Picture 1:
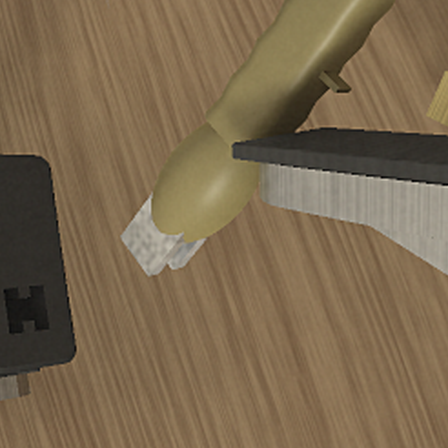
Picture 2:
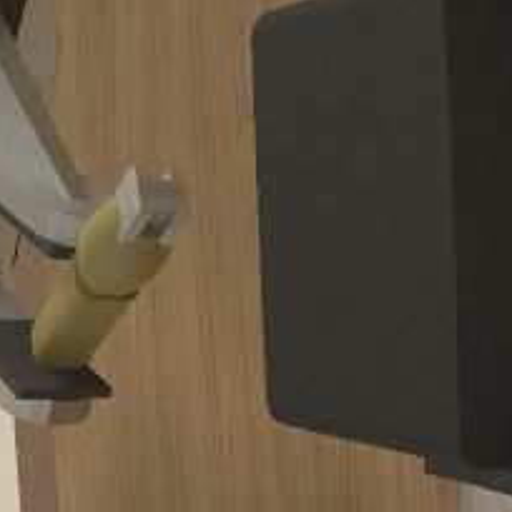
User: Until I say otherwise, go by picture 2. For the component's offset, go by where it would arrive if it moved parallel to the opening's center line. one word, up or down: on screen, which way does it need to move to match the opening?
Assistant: up

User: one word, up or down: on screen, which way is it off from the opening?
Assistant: down

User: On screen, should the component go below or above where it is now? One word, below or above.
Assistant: above

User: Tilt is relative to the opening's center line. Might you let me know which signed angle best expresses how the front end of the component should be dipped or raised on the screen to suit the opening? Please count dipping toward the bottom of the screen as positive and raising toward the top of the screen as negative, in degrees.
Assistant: +30°
